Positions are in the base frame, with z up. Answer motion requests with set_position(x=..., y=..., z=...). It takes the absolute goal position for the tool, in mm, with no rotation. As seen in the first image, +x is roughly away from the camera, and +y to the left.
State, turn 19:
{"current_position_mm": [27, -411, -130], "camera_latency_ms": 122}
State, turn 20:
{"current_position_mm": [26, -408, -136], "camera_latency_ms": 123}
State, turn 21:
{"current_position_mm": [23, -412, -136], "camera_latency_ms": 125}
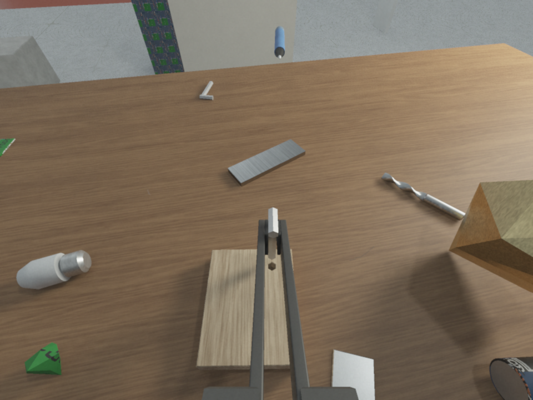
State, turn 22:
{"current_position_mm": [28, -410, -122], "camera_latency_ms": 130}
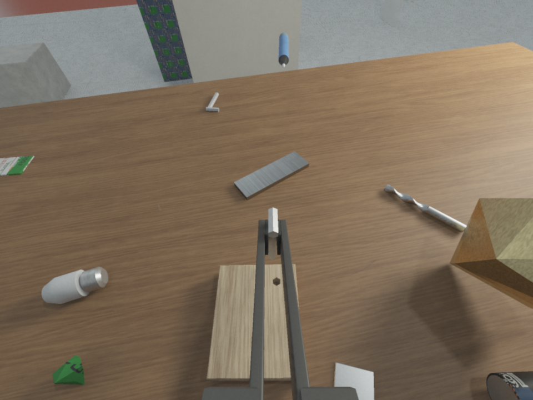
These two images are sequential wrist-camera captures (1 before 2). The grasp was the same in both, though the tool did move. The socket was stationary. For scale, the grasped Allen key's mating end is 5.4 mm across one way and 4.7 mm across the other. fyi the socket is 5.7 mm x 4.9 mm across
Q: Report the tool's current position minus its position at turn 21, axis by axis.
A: [5, 2, 14]

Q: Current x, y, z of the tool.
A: [28, -410, -122]

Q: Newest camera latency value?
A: 130 ms
